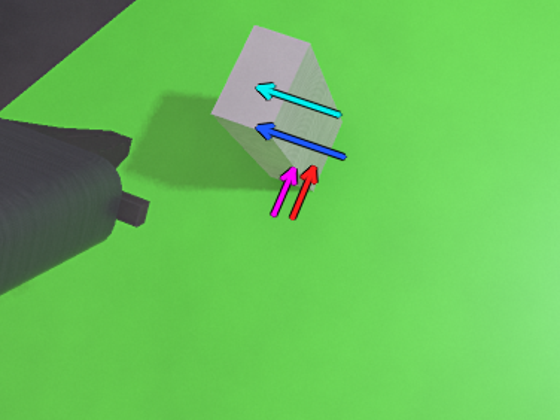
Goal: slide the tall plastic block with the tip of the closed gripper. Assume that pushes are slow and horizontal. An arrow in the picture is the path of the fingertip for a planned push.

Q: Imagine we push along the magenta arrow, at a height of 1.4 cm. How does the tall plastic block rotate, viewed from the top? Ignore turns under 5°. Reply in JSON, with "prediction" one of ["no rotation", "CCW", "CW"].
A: {"prediction": "no rotation"}
